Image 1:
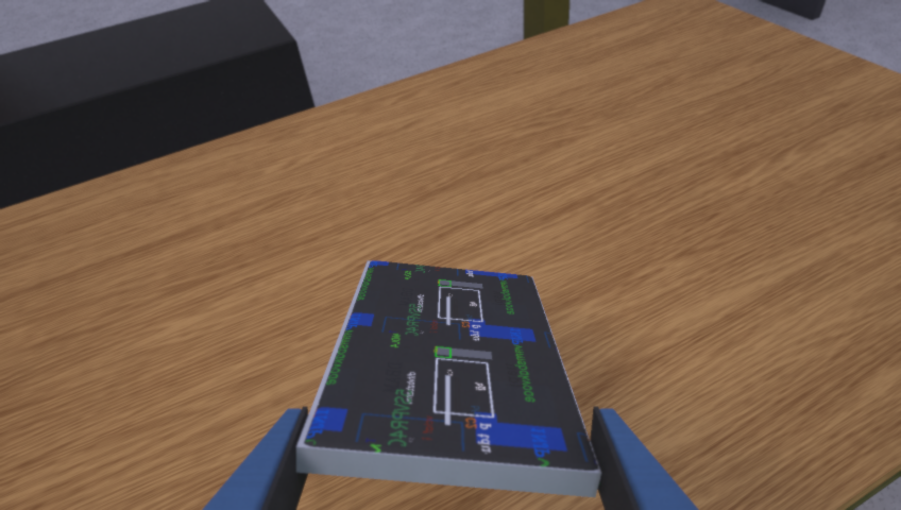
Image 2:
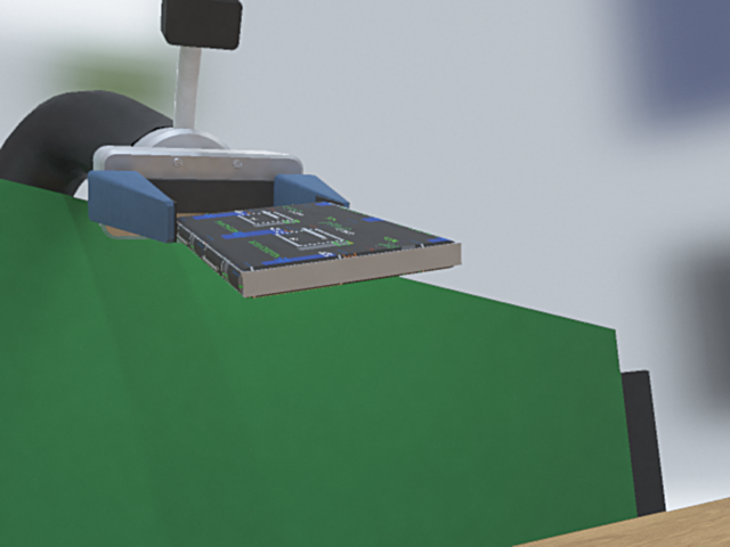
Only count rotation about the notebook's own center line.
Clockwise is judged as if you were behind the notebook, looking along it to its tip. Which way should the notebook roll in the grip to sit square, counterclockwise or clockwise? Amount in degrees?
counterclockwise, 6.0°
